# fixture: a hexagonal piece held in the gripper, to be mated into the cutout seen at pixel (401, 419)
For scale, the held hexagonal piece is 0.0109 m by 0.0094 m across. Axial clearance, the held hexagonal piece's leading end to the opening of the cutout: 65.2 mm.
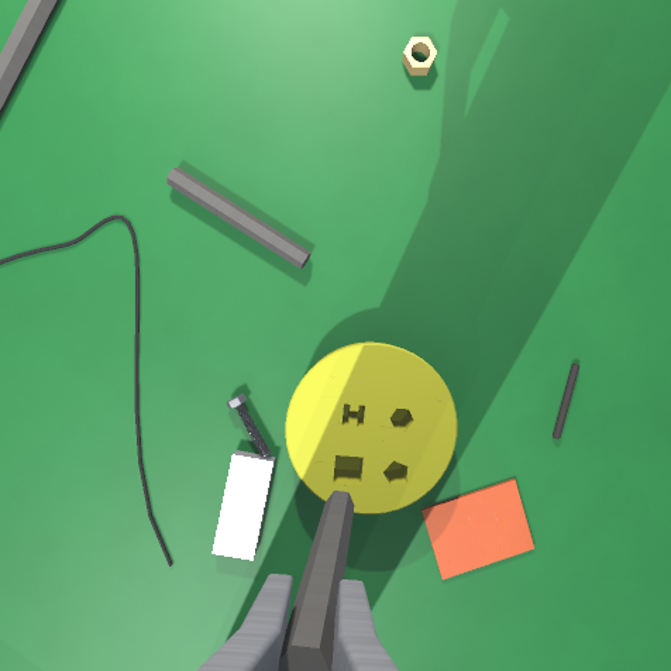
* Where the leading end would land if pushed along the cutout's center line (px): [341, 456]
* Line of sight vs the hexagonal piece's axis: 22°
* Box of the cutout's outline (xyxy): [390, 408, 413, 430]
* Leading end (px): [340, 503]

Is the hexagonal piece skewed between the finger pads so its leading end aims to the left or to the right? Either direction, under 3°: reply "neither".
Right

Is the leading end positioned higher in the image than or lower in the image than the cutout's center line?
Lower
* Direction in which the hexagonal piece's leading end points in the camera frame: [-0.01, -0.05, 1.00]

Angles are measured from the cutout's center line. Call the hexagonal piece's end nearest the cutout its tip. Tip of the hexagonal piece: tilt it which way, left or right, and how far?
4° to the left

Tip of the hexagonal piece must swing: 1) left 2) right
1
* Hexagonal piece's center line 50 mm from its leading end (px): [323, 575]
